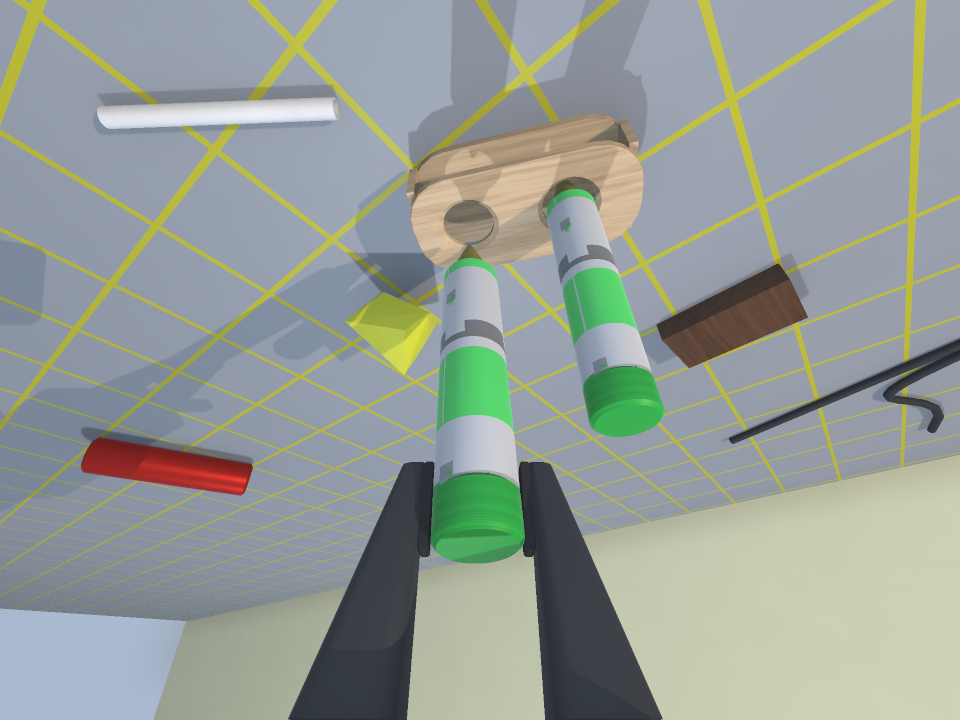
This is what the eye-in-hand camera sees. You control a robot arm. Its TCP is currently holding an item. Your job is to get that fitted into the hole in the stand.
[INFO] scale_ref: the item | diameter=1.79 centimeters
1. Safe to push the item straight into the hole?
No. Swing the item's back end 8.4° further from the camera, pivoting on its leading end. Move the item 1.0 mm nearer to the camera. Then slide it straight in.
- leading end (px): (469, 246)
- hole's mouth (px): (468, 227)
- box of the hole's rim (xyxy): [443, 204, 494, 247]
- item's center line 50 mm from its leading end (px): (472, 333)
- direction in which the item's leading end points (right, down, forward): [-0.03, -0.70, 0.71]
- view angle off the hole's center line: 35.4°
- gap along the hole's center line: 10.4 mm
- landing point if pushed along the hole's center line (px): (469, 229)
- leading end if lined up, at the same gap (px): (469, 244)
